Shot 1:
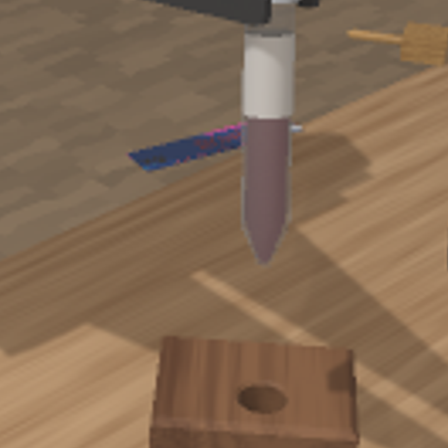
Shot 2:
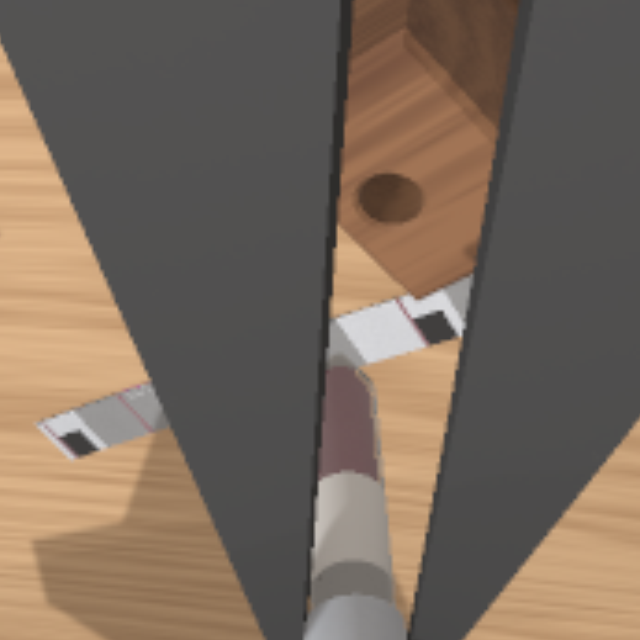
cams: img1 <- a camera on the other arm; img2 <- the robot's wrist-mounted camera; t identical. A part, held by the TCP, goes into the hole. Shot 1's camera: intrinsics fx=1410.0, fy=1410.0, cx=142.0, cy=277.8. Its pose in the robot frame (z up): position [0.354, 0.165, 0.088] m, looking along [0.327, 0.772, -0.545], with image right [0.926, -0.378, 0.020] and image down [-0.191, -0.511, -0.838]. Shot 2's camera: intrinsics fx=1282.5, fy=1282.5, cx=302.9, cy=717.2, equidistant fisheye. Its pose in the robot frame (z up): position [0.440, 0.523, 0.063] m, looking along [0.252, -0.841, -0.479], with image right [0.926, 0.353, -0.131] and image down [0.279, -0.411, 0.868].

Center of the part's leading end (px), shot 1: (264, 264)
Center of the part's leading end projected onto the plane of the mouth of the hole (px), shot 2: (364, 204)

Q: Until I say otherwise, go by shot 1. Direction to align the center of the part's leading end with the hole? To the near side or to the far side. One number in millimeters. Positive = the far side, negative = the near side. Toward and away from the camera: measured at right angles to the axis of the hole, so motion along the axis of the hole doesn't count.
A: 4

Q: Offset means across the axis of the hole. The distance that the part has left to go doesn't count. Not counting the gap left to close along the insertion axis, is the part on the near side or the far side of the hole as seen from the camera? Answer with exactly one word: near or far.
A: near
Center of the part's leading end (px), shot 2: (338, 359)
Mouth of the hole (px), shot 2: (390, 202)
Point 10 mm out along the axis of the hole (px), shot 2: (385, 238)
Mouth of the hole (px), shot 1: (262, 396)
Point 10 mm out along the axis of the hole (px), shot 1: (265, 361)
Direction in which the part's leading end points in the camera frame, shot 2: [-0.01, -0.77, 0.64]
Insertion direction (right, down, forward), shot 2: [0.13, -0.87, 0.48]
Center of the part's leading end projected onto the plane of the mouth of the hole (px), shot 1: (252, 406)

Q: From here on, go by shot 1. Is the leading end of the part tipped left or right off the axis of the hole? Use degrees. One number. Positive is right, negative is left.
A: 3

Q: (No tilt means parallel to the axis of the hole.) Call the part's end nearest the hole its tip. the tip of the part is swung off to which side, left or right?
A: right
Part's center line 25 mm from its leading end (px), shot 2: (344, 463)

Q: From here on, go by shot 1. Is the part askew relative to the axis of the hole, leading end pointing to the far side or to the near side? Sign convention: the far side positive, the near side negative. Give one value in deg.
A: -13

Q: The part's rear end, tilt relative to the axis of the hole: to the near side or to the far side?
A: Far side
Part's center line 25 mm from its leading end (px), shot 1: (266, 151)
